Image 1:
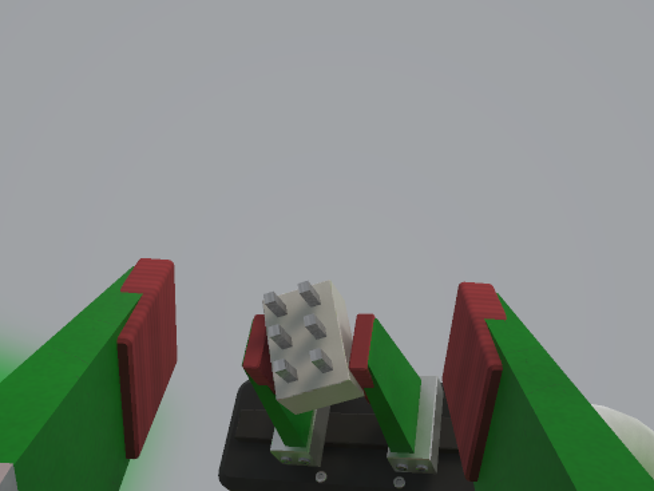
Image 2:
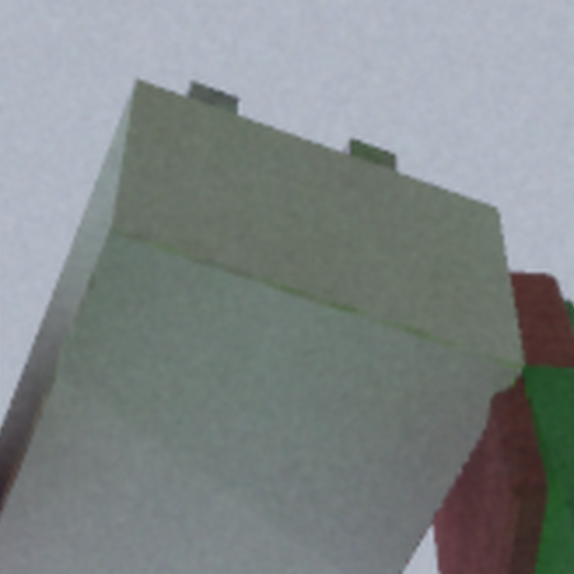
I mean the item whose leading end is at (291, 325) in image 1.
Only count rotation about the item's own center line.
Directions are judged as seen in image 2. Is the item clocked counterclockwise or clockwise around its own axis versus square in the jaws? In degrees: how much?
Clockwise, 17°

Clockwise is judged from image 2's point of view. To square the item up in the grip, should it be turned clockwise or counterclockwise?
Counterclockwise

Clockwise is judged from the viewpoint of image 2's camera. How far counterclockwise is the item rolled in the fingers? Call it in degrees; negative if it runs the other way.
-17

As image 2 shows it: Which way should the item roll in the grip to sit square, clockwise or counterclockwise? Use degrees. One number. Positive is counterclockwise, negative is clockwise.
17

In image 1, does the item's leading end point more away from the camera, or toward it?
Toward
